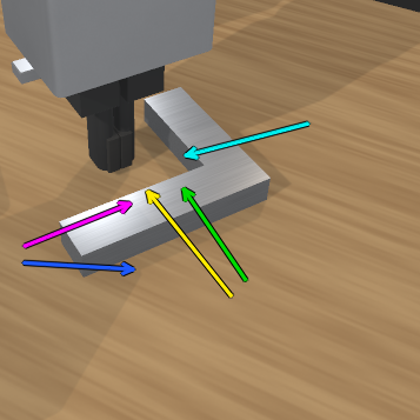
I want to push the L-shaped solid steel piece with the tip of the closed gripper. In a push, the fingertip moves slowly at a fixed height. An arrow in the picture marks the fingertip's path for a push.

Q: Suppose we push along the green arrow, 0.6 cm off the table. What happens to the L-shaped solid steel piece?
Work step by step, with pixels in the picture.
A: The push goes from (245, 279) to (184, 189).
In the picture, it goes mostly up.
The center of mass is at (177, 179).
The push's line passes through the center of mass.
Pushing up, through the center of mass, slides it with almost no turn.
Answer: It slides along with almost no turn.
